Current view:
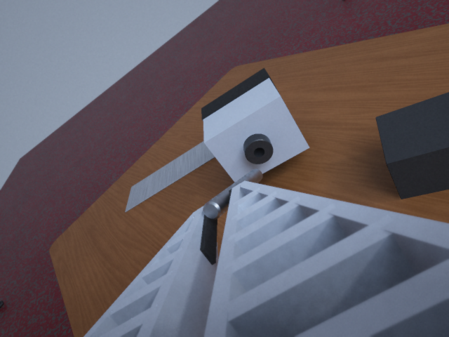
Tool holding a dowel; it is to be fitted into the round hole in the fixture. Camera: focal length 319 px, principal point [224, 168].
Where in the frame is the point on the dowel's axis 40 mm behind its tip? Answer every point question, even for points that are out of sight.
[215, 207]

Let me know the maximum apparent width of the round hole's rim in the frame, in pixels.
11 px

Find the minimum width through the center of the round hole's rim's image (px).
9 px

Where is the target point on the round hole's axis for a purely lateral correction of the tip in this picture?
[273, 195]

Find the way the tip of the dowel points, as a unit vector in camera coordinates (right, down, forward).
[0.38, -0.21, 0.90]

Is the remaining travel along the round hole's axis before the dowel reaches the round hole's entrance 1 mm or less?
No

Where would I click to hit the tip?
[256, 175]

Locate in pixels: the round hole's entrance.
[259, 152]

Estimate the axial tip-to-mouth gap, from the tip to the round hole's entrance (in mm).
36 mm

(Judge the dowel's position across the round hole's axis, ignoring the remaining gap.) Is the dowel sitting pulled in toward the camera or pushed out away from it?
Pulled in toward the camera, 12 mm.

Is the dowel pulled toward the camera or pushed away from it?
pulled

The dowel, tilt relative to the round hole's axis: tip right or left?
Right

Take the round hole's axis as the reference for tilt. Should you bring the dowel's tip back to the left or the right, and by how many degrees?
The left, 19°

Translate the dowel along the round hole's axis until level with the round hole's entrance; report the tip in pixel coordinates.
[245, 134]

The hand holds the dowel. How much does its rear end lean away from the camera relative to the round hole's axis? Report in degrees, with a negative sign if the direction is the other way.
-27

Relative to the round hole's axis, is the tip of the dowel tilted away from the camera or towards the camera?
Away
